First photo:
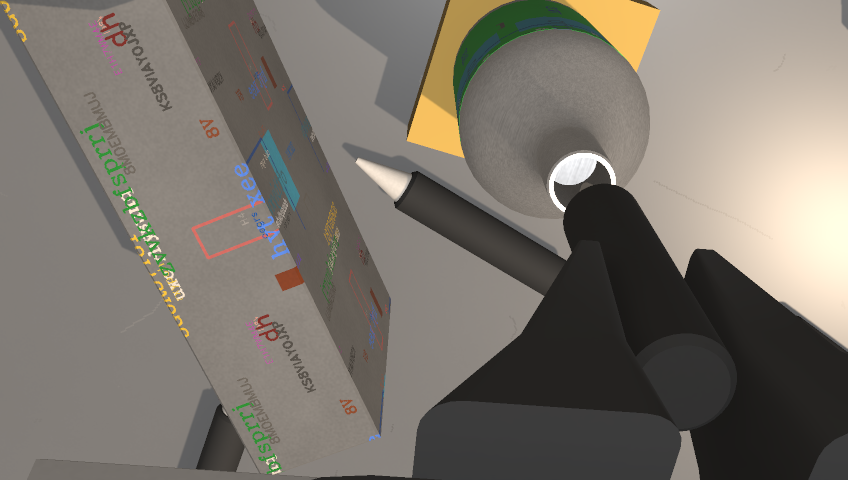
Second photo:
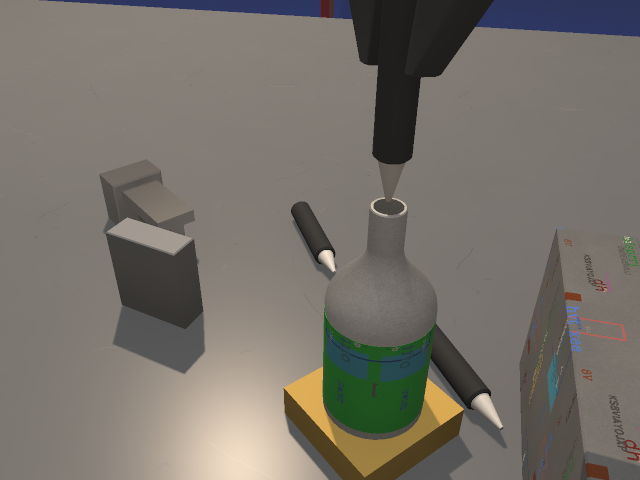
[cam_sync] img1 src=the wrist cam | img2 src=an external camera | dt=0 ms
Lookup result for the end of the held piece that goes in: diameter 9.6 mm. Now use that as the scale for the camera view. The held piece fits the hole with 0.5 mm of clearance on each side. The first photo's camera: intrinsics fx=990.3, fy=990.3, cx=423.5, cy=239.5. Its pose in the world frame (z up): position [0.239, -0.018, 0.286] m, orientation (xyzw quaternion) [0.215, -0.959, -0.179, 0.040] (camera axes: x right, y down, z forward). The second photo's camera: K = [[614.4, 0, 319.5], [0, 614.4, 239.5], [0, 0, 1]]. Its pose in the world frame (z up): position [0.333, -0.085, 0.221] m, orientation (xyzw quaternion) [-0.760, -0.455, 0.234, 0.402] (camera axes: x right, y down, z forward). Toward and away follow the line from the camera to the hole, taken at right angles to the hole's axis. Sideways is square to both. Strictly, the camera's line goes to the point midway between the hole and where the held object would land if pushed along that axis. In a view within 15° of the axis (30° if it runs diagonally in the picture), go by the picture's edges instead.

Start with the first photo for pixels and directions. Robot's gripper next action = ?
It's lined up and straight, so slide it straight in.
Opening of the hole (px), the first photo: [582, 185]
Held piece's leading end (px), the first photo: [586, 187]
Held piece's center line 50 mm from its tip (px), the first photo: [642, 305]
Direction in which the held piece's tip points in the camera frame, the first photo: [0.00, -0.37, 0.93]
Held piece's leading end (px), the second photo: [388, 200]
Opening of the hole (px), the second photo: [388, 206]
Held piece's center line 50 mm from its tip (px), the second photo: [401, 51]
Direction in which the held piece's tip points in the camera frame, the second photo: [-0.01, 0.83, 0.56]
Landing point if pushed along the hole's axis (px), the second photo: [387, 206]
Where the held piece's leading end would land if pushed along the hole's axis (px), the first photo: [584, 183]
